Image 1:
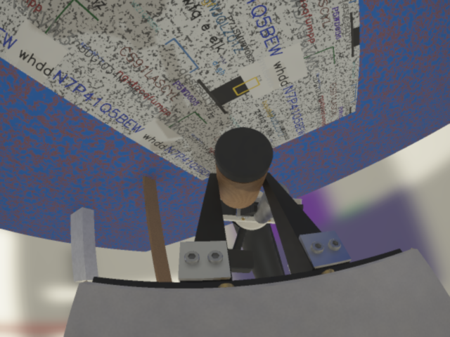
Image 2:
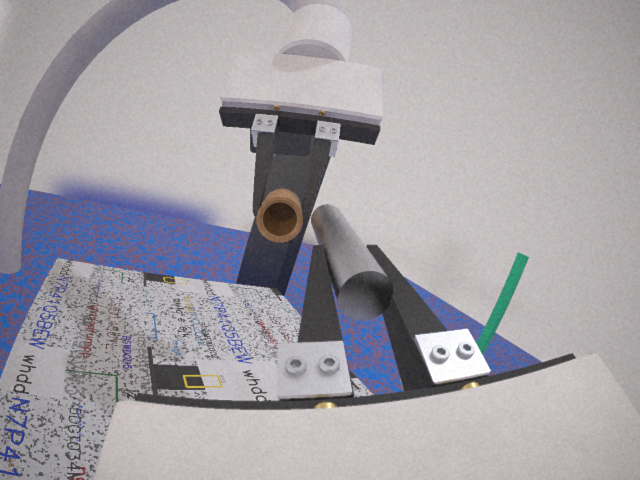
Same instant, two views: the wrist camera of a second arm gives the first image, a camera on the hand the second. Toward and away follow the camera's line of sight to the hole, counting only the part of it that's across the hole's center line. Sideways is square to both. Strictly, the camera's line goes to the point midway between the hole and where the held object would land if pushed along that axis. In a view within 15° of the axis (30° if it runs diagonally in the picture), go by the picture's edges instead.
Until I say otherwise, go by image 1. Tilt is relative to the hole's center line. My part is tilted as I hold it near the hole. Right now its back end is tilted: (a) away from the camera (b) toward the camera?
a

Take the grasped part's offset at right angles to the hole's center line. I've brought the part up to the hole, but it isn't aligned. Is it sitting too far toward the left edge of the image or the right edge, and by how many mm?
The right edge, 26.7 mm

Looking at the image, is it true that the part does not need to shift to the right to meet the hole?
Yes
